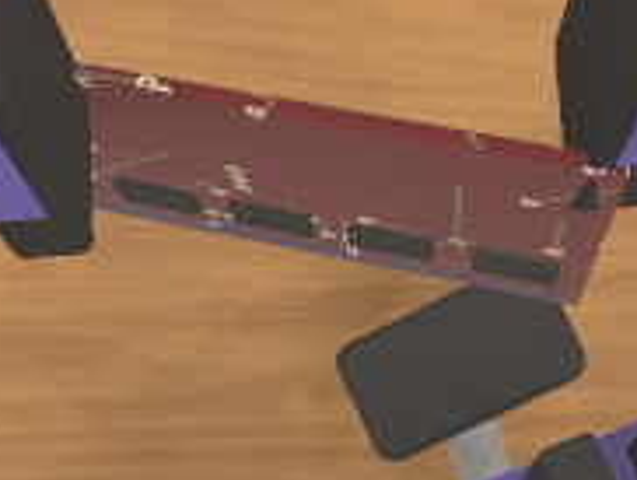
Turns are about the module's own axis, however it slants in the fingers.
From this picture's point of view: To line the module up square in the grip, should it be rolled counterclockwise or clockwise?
Counterclockwise
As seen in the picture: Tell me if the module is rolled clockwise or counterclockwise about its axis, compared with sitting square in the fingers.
Clockwise
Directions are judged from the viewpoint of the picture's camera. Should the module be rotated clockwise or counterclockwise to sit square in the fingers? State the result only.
Counterclockwise
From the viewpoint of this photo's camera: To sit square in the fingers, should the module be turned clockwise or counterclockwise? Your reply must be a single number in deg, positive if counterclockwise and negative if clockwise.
18
